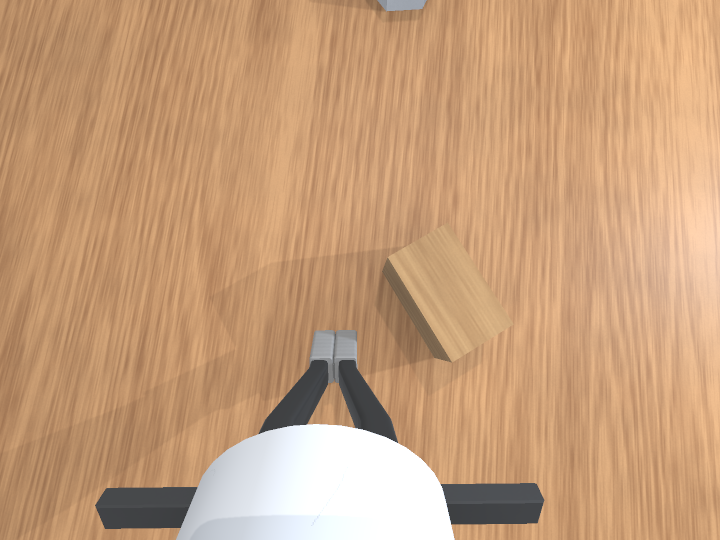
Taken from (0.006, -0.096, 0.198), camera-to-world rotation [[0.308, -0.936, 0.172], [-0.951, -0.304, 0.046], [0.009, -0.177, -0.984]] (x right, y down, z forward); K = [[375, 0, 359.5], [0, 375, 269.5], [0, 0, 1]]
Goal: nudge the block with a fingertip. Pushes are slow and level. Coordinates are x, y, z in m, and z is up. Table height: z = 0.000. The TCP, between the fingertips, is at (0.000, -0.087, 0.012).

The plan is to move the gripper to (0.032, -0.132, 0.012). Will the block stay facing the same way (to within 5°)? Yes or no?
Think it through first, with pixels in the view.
The push goes from (335, 342) to (442, 308).
In the view, it goes mostly right.
The center of mass is at (440, 294).
The push's line passes below the center of mass.
Pushing right, below the center of mass, turns it counterclockwise.
Answer: No

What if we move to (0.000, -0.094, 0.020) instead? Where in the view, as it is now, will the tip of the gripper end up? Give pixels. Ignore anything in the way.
(350, 347)

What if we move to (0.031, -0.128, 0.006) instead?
(432, 309)

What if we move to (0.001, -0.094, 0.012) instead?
(350, 345)
